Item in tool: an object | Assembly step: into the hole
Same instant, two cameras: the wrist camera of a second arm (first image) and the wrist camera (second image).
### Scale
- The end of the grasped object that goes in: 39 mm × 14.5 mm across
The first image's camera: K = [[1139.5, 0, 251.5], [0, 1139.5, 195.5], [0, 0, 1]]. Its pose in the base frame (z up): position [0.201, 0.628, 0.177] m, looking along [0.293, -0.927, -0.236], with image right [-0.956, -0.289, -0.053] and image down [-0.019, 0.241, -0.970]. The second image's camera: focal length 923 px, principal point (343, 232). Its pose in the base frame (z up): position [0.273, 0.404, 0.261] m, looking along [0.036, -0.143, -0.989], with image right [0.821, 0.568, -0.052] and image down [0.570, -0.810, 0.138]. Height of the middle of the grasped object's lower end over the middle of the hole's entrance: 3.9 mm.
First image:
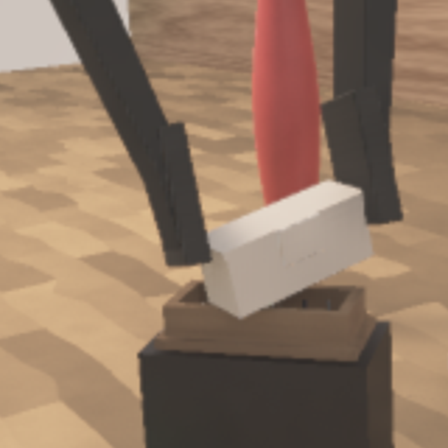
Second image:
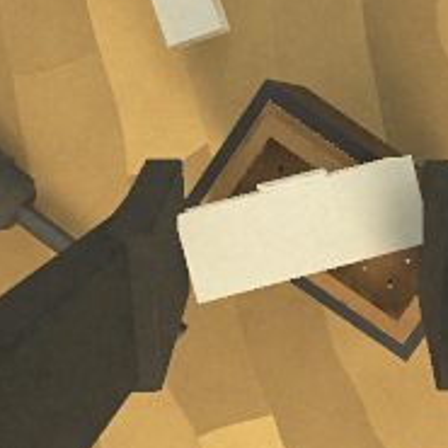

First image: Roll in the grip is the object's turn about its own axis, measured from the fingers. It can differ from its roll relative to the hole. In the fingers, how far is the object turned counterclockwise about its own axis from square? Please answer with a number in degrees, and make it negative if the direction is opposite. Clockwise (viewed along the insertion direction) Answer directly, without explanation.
14
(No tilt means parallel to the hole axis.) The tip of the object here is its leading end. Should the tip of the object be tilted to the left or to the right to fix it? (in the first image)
The tip should be tilted to the left.
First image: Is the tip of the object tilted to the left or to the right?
The tip is tilted to the right.
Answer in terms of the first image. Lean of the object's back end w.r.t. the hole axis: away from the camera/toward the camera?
Toward
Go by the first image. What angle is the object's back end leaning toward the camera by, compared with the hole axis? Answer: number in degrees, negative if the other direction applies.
6
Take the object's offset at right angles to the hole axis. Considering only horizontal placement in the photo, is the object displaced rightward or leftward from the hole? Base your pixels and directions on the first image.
It's displaced rightward.
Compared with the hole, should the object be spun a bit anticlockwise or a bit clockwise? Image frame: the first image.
clockwise
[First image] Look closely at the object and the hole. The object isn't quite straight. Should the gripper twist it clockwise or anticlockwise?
clockwise
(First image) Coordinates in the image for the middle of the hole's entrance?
(264, 296)
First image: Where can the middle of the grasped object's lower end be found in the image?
(292, 279)
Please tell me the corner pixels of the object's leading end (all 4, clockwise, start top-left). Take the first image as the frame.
(209, 303), (338, 243), (373, 256), (241, 319)
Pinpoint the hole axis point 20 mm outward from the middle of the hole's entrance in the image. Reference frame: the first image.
(260, 216)
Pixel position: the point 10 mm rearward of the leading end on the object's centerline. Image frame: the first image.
(284, 241)
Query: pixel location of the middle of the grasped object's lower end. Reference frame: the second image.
(297, 221)
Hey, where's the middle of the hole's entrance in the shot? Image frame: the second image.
(334, 229)
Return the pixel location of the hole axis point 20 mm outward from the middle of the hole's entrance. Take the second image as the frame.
(326, 246)
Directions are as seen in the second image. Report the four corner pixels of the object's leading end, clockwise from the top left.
(183, 209), (389, 157), (407, 232), (204, 286)
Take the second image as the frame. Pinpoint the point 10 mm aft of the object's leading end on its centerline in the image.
(302, 225)
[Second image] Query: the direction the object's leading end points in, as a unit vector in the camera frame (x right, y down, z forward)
[-0.13, -0.09, 0.99]
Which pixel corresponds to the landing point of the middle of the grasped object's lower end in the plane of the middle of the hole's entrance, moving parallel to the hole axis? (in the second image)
(299, 218)
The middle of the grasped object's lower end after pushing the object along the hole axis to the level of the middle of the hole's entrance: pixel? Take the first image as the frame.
(293, 294)
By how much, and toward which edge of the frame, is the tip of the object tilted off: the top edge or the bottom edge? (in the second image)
3° toward the bottom edge
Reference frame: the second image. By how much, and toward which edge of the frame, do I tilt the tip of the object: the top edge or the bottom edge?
3° toward the top edge
